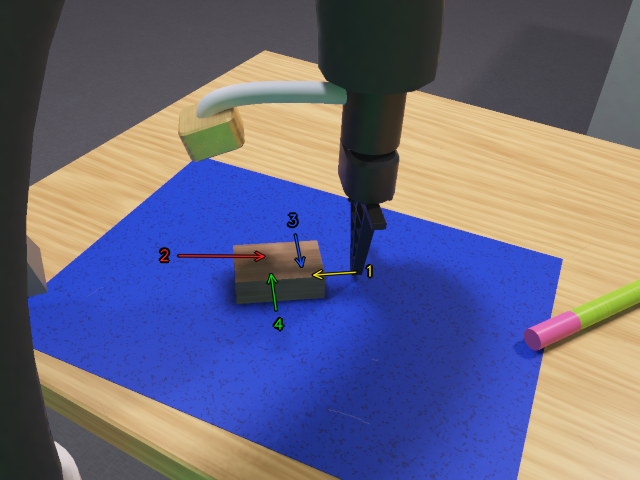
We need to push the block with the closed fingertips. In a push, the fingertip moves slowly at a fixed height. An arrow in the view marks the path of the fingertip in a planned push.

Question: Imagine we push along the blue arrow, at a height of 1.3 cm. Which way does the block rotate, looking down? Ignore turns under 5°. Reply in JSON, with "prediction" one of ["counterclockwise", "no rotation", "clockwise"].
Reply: {"prediction": "clockwise"}

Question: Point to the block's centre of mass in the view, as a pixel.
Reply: (278, 271)
